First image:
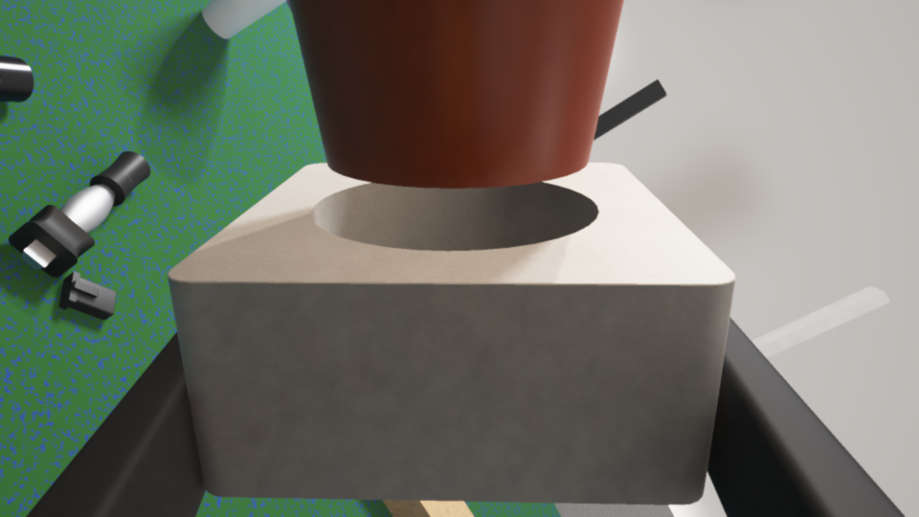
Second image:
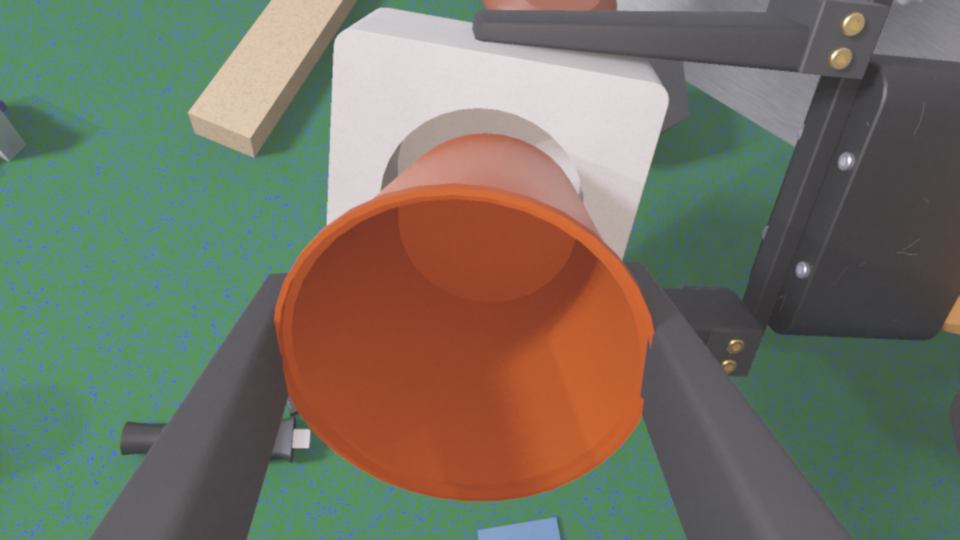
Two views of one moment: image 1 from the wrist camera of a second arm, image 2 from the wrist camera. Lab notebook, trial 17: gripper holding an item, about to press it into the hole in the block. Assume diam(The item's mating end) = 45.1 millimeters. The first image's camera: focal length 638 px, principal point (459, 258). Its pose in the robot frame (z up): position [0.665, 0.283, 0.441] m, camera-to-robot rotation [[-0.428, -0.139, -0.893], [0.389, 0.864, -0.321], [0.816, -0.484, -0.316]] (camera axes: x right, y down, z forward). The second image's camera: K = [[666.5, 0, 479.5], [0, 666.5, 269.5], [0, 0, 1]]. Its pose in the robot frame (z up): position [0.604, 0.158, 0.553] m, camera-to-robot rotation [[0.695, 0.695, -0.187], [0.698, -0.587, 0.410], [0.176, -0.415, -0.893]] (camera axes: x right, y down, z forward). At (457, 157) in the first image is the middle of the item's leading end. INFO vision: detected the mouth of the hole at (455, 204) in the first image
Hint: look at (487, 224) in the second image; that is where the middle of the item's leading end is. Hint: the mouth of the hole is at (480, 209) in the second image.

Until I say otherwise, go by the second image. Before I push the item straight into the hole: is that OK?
Yes. It's lined up and straight, so slide it straight in.
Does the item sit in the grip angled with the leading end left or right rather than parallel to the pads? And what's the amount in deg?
right, 8°
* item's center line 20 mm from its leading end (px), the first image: (456, 37)
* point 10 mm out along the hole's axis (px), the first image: (454, 150)
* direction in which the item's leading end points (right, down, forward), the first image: [0.01, 0.94, 0.34]
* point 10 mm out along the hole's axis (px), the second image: (476, 226)
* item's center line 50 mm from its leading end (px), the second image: (465, 345)
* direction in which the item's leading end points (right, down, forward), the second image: [0.09, -0.49, 0.87]
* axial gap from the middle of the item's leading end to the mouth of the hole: 9.2 mm
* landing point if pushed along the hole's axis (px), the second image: (490, 208)
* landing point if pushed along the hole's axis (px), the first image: (458, 208)
